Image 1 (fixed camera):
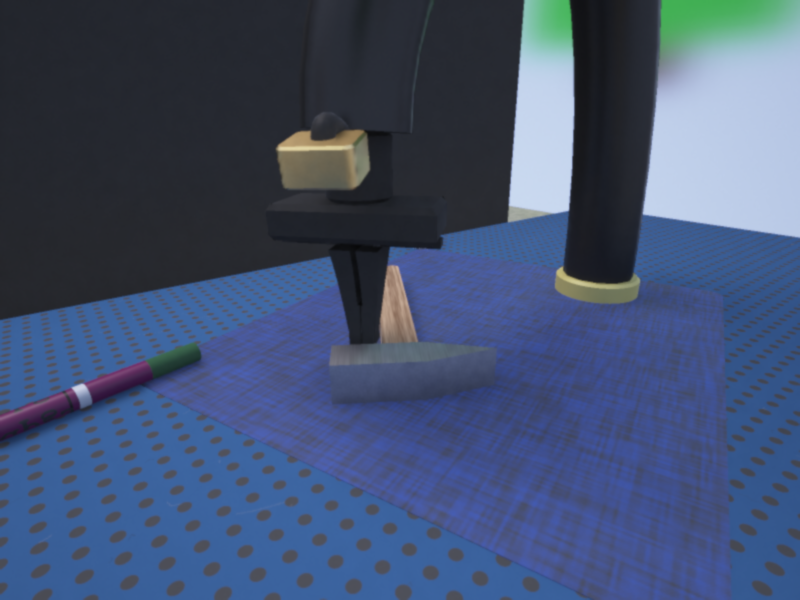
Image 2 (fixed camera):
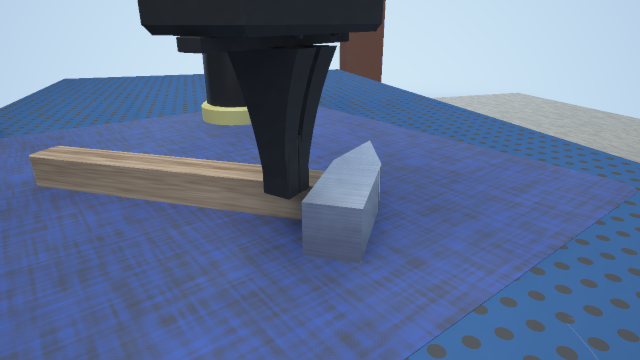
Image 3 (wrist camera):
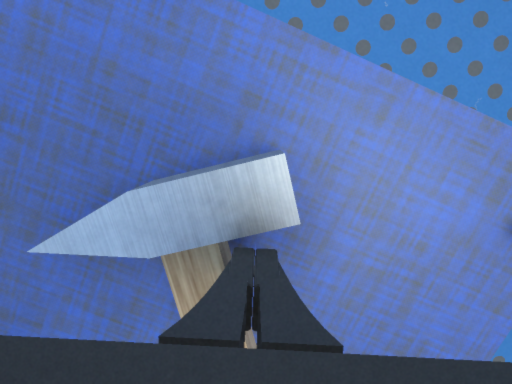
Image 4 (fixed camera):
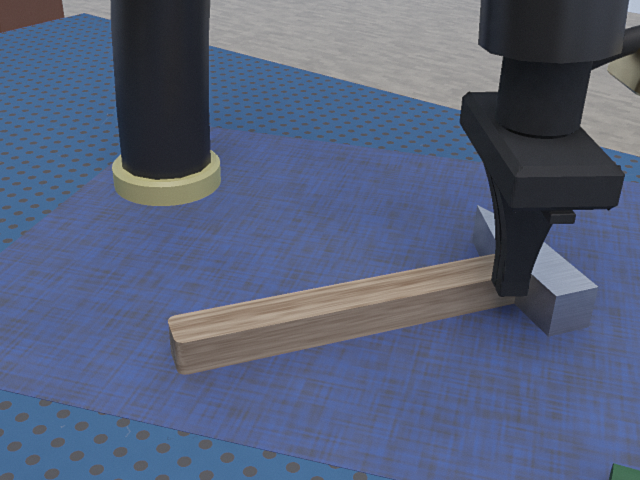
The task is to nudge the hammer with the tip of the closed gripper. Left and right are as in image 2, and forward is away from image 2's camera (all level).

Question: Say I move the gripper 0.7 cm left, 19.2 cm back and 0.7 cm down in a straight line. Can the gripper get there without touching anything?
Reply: No
